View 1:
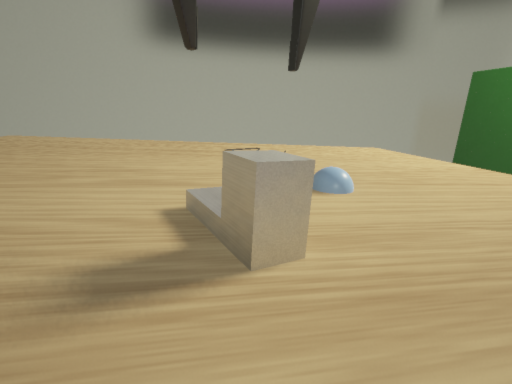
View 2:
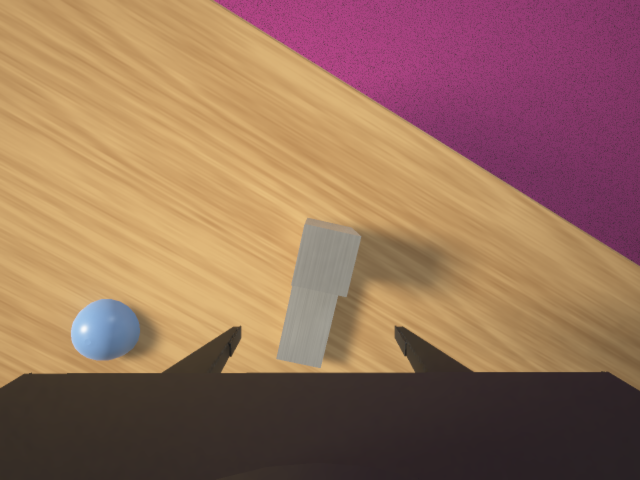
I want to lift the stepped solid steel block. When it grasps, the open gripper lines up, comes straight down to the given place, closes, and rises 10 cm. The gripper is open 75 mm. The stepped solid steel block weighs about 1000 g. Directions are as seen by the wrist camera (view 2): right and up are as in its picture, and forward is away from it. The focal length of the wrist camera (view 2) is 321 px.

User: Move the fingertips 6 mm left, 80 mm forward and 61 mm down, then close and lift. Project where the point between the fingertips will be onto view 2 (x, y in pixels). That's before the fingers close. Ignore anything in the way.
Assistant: (310, 382)

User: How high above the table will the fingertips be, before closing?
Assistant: 40 mm

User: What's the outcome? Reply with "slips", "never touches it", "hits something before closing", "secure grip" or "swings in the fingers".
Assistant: never touches it

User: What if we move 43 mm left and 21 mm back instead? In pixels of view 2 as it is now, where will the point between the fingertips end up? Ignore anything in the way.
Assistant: (216, 345)

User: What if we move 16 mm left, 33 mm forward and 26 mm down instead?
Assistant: (290, 358)

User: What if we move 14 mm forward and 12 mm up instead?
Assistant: (318, 301)

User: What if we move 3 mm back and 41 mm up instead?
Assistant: (318, 248)

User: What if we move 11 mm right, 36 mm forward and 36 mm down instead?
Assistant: (336, 374)

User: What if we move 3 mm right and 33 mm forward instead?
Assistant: (323, 315)

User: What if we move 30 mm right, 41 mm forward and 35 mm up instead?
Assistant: (366, 255)
